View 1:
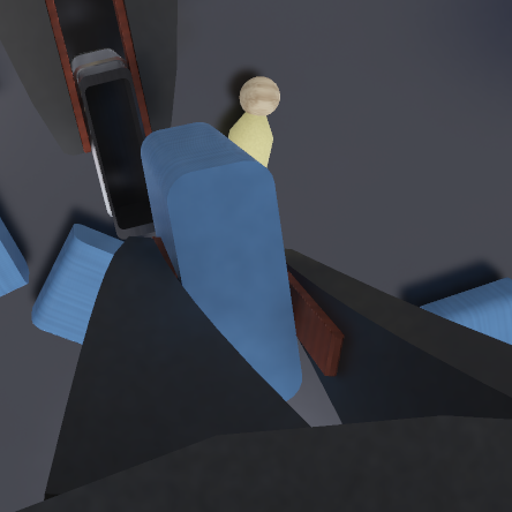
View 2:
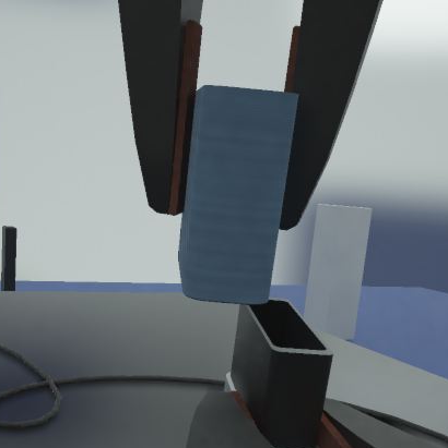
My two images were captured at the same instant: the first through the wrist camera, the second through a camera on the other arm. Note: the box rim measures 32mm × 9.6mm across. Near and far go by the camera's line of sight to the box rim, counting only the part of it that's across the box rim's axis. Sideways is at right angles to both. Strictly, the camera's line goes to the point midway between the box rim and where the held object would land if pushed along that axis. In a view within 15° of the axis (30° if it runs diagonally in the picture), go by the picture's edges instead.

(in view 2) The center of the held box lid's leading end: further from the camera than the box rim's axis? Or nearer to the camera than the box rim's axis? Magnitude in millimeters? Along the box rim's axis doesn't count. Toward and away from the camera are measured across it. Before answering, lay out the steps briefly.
View 2: leading end at [217, 277], box rim at [281, 321]
View 1: leading end at [193, 222], box rim at [123, 155]
Let g be the gap along the axis, d the offset away from view 2's camera, and s the offset to the right in view 2
s ≈ -12.5 mm
In view 2 it looks 6.6 mm out along the axis: 0.96 g + 0.28 d + 0.02 s = 6.6
In view 1 it looks 16.5 mm out along the axis: 0.22 g + 0.91 d - 0.34 s = 16.5
Solving: g = 3.5 mm, d = 12.6 mm
Final answer: further, 12.6 mm

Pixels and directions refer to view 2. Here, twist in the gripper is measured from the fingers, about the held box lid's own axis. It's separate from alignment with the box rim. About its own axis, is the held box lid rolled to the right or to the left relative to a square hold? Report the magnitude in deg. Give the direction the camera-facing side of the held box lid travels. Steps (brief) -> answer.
Across its leading end, its midline runs from [179, 274] to [255, 280]
Square in the fingers, that would run from [181, 271] to [255, 283]
So it's rolled about 17° to the right
Final answer: right, 17°

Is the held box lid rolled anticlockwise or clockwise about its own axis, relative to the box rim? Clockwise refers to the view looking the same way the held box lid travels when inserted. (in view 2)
clockwise
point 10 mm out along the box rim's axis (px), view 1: [128, 167]
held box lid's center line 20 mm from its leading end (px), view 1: [216, 259]
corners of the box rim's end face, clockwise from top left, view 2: [239, 294], [287, 298], [335, 355], [273, 351]
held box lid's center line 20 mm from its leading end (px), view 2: [230, 171]
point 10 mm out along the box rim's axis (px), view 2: [290, 265]
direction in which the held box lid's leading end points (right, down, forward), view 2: [-0.09, 0.95, 0.31]
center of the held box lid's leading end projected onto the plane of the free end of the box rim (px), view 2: [215, 294]
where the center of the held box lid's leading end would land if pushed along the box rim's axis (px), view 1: [190, 216]
